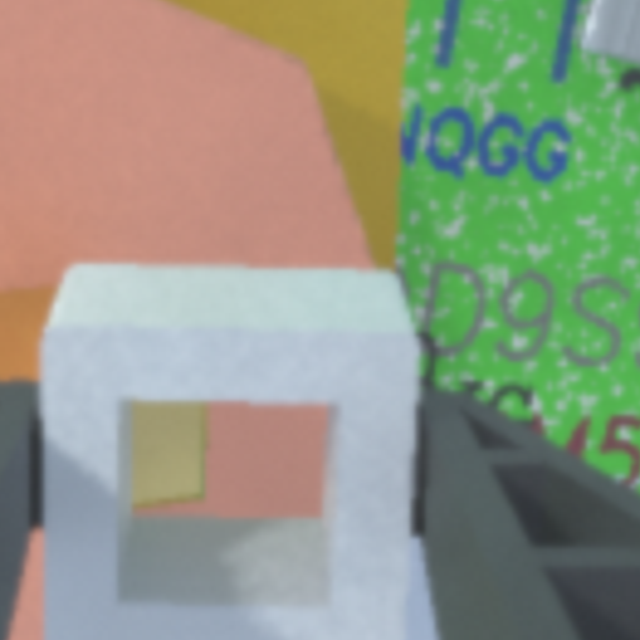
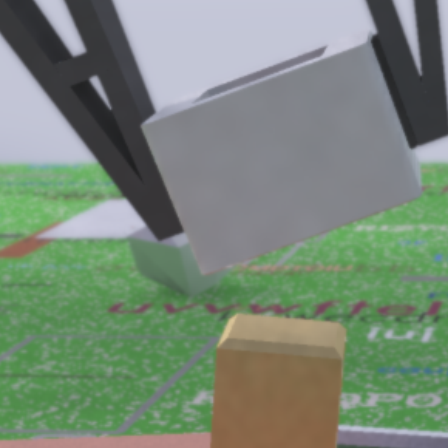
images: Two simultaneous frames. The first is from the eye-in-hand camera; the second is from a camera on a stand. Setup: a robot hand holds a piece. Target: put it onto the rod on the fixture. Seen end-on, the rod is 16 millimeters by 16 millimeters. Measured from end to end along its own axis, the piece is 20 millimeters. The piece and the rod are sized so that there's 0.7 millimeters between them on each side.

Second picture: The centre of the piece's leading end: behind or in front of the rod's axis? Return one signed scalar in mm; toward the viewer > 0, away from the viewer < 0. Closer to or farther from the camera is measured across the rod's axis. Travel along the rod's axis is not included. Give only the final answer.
-4.9

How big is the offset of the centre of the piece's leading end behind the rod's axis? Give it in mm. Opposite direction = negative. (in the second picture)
4.9

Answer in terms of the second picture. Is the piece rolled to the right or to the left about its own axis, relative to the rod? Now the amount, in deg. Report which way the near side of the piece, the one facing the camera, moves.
0 degrees

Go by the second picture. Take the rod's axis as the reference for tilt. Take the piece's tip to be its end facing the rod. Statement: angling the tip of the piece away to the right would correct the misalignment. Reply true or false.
false

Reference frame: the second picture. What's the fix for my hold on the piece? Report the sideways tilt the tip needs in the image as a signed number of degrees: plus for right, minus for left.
-25°

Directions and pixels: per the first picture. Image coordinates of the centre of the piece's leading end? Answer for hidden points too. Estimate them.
[228, 425]

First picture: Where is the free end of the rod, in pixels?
[136, 435]

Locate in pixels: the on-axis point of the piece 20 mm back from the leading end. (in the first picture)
[227, 505]

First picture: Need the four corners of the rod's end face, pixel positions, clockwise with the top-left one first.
[68, 374], [201, 360], [199, 493], [69, 512]

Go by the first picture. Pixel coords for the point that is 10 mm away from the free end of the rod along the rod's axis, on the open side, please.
[177, 467]

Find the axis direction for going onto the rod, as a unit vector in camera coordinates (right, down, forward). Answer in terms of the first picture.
[-0.42, -0.26, 0.87]

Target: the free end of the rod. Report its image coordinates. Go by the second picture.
[284, 329]

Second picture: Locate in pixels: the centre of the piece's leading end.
[317, 216]

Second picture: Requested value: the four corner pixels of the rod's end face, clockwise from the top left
[237, 313], [338, 322], [334, 347], [227, 337]

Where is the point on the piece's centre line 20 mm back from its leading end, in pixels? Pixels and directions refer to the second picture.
[262, 73]

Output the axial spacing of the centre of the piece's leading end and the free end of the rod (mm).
14.6 mm

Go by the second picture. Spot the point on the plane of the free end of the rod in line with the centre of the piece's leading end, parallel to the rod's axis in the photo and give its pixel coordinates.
[309, 323]

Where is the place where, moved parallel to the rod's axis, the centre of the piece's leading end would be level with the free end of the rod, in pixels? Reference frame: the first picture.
[164, 382]
